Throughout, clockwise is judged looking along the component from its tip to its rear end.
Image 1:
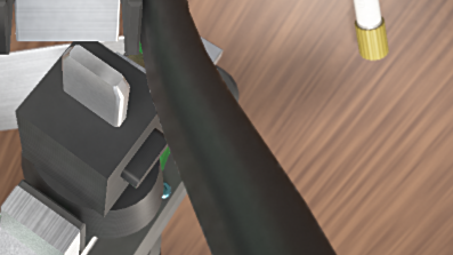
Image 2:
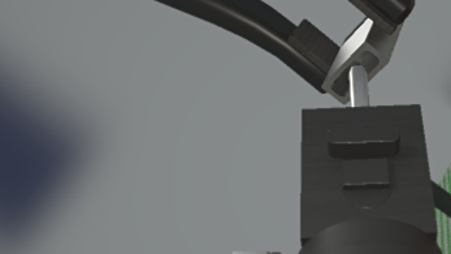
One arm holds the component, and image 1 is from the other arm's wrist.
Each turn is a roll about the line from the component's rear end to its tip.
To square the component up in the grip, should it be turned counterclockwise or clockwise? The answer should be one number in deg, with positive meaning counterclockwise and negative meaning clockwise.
2
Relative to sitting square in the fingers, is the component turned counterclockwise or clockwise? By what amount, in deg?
Clockwise, 2°
